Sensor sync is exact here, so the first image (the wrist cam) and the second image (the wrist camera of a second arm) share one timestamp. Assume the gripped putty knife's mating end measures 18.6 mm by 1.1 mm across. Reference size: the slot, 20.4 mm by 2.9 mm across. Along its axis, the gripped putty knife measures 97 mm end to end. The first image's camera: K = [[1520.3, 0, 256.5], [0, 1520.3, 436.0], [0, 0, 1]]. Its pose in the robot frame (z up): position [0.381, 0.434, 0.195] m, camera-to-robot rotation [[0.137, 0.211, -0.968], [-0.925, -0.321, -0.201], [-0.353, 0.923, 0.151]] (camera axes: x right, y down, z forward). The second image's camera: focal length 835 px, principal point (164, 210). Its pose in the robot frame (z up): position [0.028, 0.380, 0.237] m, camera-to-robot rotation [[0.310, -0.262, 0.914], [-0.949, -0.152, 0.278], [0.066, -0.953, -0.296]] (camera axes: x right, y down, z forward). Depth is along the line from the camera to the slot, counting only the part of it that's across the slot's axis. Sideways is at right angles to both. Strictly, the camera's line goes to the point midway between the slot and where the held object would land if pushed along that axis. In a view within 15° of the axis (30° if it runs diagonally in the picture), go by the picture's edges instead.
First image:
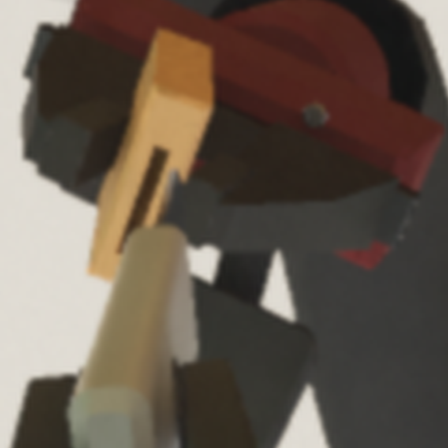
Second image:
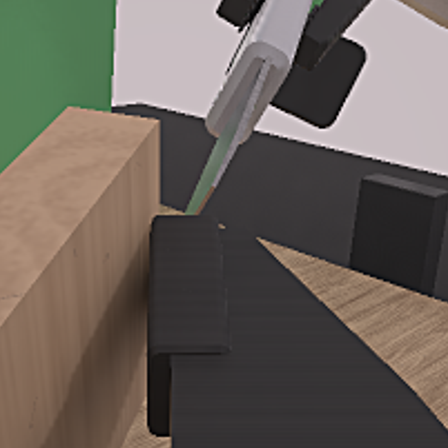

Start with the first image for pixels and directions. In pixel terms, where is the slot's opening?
(142, 202)
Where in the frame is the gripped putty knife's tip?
(183, 211)
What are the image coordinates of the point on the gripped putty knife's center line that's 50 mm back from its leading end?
(155, 322)
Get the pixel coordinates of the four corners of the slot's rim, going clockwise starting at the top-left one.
(154, 144), (171, 150), (131, 258), (115, 252)
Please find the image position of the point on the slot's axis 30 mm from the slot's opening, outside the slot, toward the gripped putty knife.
(137, 263)
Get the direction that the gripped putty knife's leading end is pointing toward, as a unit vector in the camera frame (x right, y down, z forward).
[0.03, -0.43, 0.90]
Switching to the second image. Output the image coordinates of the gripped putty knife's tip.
(196, 213)
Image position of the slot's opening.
(118, 230)
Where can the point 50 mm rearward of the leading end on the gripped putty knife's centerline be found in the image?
(255, 74)
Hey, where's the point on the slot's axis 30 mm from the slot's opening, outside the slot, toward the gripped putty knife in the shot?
(191, 124)
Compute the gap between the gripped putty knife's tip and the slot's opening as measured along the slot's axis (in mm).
15 mm
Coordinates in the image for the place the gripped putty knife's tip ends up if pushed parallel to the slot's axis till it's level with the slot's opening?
(161, 276)
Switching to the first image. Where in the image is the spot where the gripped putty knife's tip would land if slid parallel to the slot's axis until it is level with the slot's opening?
(183, 183)
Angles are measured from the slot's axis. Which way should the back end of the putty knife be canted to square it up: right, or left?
It should be canted right.
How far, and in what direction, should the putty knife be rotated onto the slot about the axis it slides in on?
25 degrees clockwise
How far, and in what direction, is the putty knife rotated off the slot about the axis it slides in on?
25 degrees counterclockwise
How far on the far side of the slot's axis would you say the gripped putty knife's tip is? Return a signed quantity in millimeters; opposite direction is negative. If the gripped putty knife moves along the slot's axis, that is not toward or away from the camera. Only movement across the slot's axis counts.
-4
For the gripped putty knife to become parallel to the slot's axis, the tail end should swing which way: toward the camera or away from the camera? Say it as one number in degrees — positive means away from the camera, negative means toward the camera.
1
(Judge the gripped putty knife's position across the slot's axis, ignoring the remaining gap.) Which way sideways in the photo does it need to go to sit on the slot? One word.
left
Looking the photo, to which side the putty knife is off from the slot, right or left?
Right
